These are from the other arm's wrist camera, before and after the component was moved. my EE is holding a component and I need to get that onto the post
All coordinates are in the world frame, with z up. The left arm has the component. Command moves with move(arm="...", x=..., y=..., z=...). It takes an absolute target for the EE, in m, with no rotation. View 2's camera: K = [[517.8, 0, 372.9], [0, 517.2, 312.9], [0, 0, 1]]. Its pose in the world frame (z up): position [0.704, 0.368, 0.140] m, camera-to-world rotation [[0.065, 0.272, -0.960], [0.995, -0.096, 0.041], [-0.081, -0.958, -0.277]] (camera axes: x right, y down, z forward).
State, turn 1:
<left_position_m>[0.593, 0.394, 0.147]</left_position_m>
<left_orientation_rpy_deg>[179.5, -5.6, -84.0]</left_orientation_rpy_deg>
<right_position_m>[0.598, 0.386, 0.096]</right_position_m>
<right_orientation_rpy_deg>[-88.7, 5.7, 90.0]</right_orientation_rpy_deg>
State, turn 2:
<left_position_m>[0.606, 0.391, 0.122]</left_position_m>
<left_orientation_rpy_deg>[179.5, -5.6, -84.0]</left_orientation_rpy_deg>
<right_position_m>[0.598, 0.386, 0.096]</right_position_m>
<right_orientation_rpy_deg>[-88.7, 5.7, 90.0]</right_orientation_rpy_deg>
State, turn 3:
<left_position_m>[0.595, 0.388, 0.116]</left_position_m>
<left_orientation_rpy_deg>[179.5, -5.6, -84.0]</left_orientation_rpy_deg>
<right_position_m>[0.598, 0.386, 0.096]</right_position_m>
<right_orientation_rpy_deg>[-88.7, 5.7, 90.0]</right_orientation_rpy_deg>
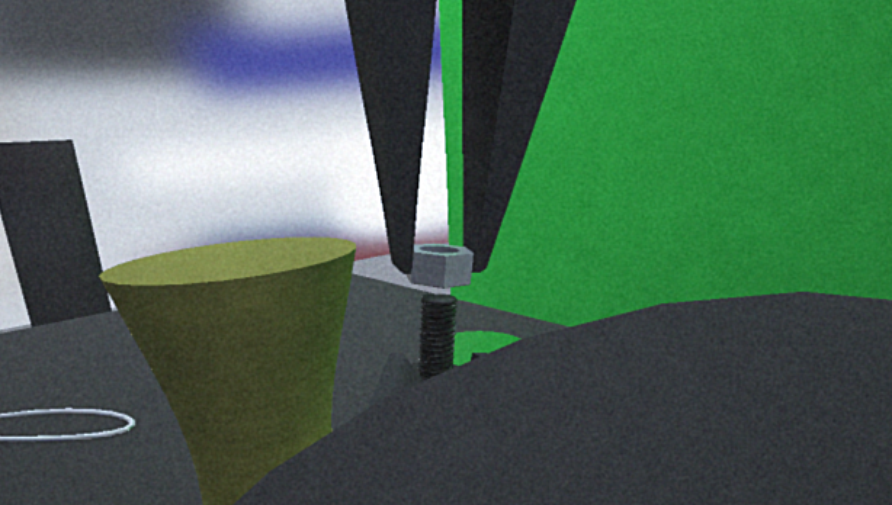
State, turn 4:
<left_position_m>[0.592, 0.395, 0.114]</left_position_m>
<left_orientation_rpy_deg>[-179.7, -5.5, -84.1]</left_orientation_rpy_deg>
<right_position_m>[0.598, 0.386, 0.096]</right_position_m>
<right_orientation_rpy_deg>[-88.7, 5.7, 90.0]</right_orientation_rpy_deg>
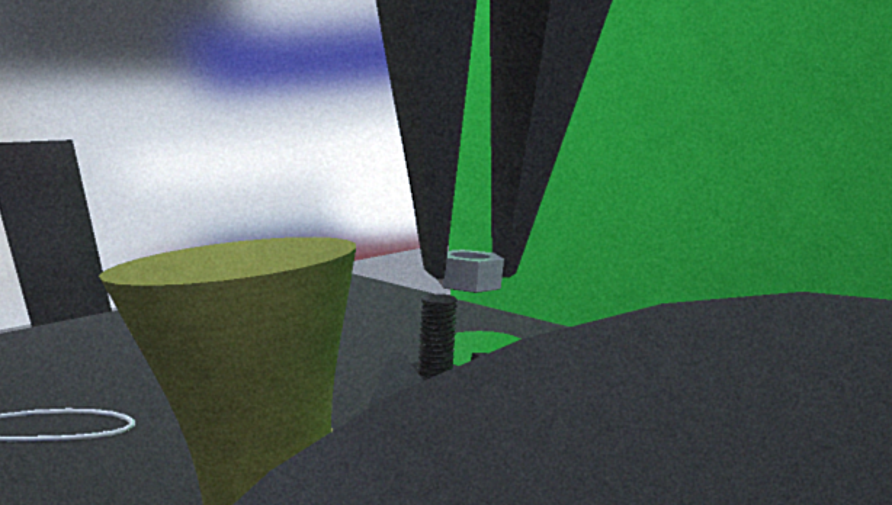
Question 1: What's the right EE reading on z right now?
0.096
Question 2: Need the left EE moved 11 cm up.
move(arm="left", x=0.592, y=0.395, z=0.224)
